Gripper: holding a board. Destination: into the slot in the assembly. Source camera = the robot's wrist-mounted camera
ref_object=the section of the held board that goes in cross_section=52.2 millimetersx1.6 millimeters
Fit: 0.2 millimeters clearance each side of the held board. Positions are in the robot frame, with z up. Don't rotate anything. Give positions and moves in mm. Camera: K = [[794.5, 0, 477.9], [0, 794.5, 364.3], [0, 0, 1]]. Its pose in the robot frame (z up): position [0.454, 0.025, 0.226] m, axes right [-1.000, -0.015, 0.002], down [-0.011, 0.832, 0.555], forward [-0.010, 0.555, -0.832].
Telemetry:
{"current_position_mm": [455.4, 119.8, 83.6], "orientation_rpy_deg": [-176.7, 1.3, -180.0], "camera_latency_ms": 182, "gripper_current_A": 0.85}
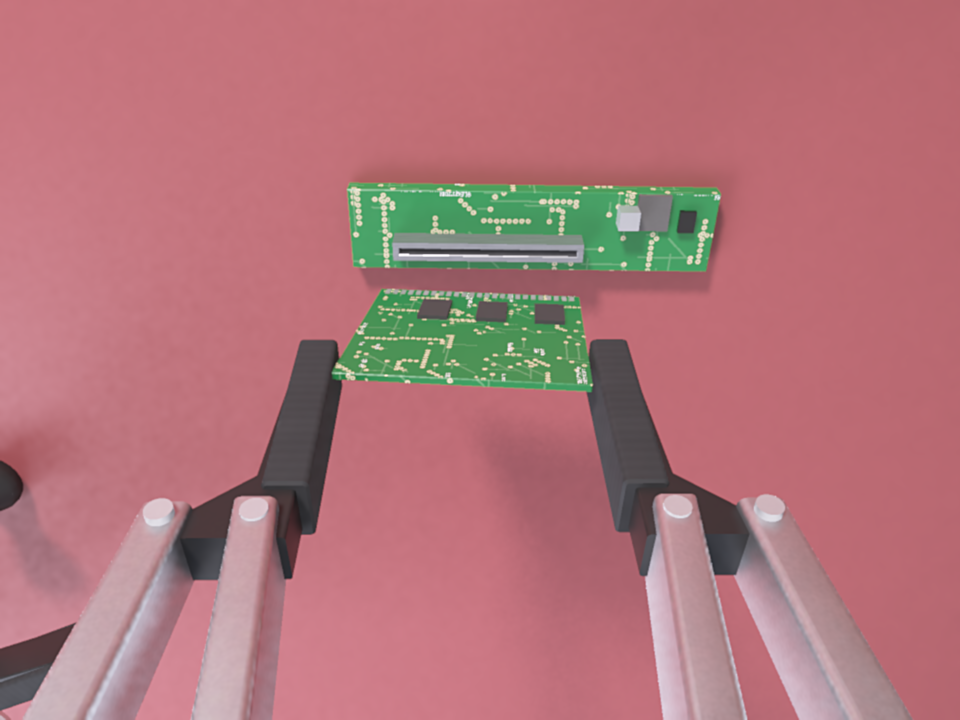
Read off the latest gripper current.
0.85 A
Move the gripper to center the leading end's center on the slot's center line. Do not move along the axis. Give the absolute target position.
[452.7, 121.3, 83.6]
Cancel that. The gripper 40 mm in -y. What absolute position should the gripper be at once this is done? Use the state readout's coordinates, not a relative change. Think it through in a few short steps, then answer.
Now at [455.4, 119.8, 83.6]
Move by [0.0, -40.0, 0.0]
x: 455.4 + 0.0 = 455.4
y: 119.8 - 40.0 = 79.8
z: 83.6 + 0.0 = 83.6
So: [455.4, 79.8, 83.6]
